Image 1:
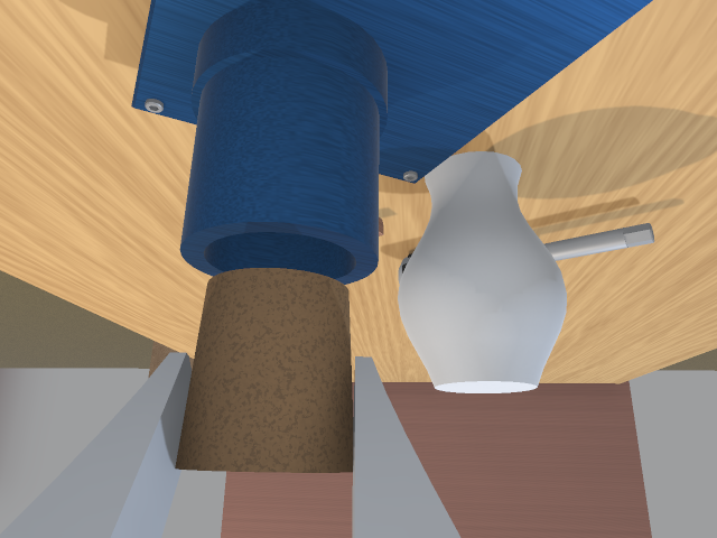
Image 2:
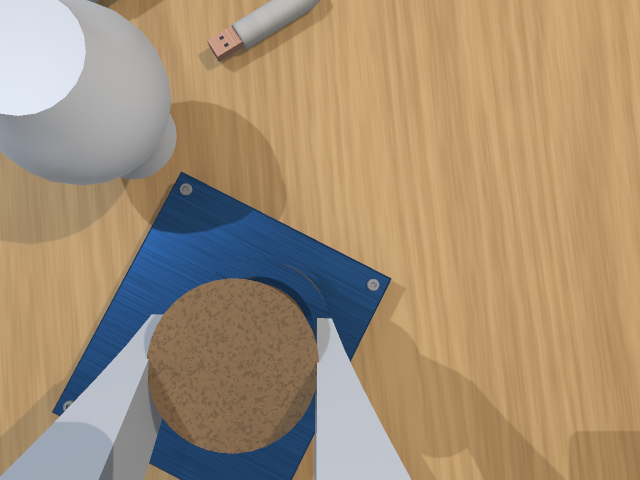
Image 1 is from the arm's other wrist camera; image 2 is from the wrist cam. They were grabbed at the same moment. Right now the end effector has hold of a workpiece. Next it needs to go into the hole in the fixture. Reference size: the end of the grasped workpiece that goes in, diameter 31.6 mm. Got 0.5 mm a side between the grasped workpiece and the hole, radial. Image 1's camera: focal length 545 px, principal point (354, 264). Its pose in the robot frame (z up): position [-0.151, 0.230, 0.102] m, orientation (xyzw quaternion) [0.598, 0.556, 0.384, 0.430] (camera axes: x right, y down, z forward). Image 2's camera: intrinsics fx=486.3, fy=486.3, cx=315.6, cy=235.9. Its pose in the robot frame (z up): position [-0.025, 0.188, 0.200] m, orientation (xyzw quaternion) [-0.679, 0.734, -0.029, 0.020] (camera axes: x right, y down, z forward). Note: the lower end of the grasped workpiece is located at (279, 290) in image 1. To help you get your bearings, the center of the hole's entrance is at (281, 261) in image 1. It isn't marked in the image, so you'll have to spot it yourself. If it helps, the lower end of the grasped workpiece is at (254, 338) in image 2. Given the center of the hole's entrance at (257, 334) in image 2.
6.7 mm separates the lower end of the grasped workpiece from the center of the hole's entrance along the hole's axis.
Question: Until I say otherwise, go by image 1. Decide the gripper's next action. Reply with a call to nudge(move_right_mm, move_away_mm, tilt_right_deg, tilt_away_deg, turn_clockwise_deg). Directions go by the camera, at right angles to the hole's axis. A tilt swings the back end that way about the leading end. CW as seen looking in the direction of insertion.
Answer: nudge(0.0, 0.3, 0, 0, 0)
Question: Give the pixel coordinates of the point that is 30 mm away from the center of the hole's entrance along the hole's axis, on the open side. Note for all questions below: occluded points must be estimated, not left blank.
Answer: (271, 404)
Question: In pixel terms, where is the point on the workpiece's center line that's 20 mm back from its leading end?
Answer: (272, 386)
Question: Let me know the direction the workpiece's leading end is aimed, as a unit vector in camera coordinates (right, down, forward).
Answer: [0.02, -0.94, 0.33]
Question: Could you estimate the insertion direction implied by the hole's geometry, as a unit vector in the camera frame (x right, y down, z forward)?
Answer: [0.02, -0.94, 0.33]
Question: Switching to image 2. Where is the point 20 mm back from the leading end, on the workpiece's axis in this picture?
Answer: (243, 351)
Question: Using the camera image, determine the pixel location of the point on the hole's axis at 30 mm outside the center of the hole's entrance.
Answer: (242, 352)
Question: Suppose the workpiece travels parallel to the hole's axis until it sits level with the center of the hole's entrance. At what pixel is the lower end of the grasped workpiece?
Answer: (257, 335)
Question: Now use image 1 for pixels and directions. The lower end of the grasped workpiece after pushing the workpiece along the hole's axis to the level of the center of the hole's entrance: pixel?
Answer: (281, 261)
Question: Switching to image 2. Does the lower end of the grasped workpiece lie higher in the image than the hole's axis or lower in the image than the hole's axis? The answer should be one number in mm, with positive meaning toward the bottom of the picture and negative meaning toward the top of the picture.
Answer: 0
